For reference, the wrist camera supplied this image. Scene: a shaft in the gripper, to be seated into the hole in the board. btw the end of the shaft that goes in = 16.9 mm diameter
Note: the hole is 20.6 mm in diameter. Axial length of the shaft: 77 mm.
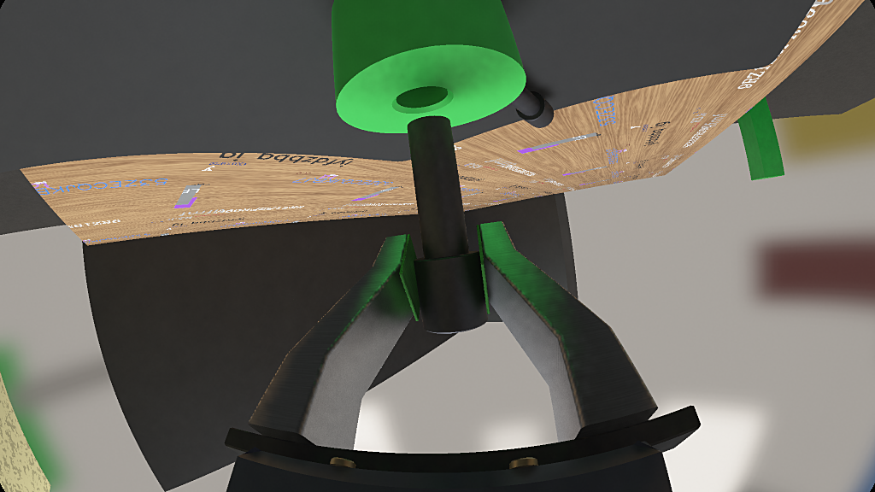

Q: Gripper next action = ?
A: It's lined up and straight, so slide it straight in.
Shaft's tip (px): (428, 124)
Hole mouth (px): (422, 101)
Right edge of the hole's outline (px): (448, 97)
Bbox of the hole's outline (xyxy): [396, 88, 448, 111]
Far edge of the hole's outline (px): (424, 110)
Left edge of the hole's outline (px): (397, 105)
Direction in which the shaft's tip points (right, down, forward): [-0.13, -0.99, -0.02]
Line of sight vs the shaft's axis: 69 degrees
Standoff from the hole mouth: 9.9 mm
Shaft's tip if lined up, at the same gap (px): (426, 123)
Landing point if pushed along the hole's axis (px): (424, 101)
